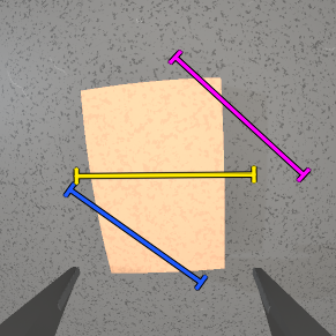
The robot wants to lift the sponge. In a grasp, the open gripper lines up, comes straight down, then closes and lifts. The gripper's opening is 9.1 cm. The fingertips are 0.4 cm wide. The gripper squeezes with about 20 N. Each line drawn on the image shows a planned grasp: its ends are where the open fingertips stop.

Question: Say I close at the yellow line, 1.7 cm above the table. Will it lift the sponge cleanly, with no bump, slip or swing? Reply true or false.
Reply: true
